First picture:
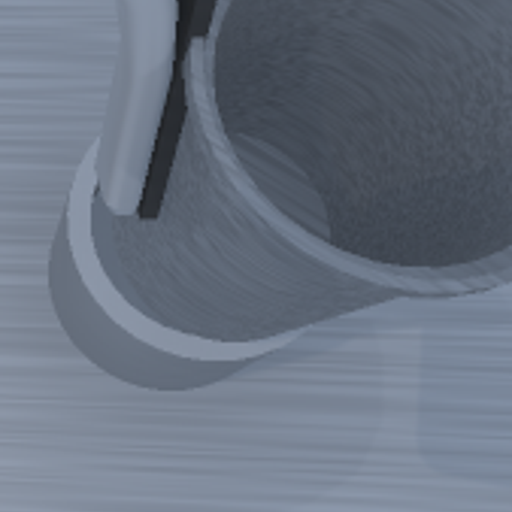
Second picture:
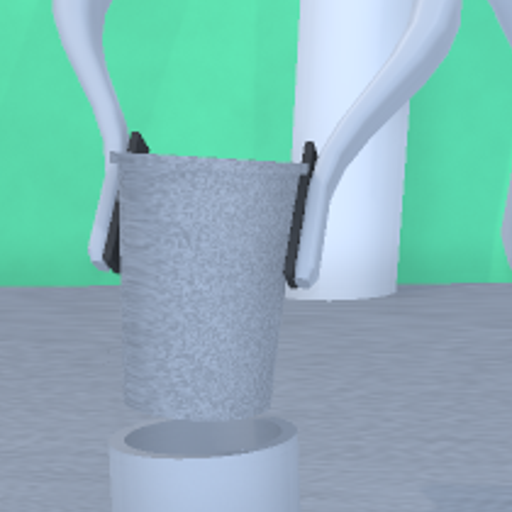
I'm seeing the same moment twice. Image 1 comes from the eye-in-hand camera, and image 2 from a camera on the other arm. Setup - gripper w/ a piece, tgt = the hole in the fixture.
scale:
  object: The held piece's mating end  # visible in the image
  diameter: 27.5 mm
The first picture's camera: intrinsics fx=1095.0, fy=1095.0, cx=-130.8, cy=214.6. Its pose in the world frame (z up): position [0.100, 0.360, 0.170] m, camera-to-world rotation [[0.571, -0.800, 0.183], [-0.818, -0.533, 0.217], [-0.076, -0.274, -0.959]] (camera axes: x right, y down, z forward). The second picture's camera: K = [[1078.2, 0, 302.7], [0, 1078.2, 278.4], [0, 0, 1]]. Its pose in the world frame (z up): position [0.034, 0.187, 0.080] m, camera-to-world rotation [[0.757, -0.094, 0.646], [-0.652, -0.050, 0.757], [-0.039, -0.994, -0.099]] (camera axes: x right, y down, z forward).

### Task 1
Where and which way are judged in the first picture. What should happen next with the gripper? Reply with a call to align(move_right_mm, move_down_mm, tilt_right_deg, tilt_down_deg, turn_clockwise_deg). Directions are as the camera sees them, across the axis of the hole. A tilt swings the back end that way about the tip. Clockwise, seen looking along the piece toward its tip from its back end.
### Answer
align(-0.2, -3.0, -6, 1, 0)
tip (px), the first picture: [223, 231]
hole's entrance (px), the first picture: [207, 222]
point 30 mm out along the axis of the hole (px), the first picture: [272, 144]
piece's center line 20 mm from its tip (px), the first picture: [287, 179]
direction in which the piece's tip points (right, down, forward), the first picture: [-0.02, 0.29, 0.96]
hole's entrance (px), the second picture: [203, 433]
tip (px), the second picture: [197, 402]
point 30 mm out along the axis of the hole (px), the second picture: [196, 277]
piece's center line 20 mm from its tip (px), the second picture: [202, 297]
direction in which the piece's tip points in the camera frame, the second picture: [-0.06, 0.99, 0.11]
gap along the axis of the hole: 0.7 cm
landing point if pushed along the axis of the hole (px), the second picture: [199, 437]
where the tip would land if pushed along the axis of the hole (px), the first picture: [211, 244]
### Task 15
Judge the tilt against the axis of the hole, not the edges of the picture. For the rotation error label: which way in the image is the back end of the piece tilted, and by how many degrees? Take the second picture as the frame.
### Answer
Right, 5.7°
